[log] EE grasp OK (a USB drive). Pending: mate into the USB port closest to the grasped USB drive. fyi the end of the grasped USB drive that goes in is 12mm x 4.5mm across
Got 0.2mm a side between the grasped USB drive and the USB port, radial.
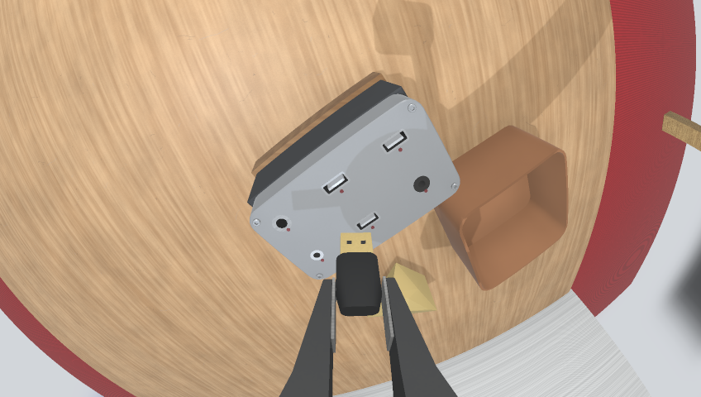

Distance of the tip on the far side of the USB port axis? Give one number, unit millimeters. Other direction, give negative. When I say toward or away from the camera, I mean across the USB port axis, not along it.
6.0

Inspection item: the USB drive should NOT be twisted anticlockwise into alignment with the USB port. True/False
False

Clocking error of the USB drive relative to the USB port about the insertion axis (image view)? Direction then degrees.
CW 34.7 deg

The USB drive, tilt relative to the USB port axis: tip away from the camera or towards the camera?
towards

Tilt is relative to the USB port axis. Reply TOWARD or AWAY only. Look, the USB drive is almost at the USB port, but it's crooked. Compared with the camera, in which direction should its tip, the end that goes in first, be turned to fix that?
AWAY

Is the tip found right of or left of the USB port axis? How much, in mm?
2.2 mm right

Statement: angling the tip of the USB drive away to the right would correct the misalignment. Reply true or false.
false

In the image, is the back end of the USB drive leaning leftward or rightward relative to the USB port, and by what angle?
Leftward, 8.9°

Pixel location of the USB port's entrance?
(335, 184)

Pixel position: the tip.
(355, 236)

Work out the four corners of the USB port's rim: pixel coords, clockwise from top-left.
(322, 187), (342, 173), (348, 180), (328, 194)

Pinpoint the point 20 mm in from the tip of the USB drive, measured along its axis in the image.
(357, 275)

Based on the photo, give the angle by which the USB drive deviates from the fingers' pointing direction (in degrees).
0.0

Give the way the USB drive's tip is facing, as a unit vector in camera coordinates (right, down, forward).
[-0.02, -0.56, 0.83]

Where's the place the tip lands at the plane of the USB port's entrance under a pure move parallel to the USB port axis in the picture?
(342, 192)

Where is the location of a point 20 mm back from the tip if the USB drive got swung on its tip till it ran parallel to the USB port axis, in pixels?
(366, 271)

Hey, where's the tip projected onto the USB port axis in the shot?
(346, 226)
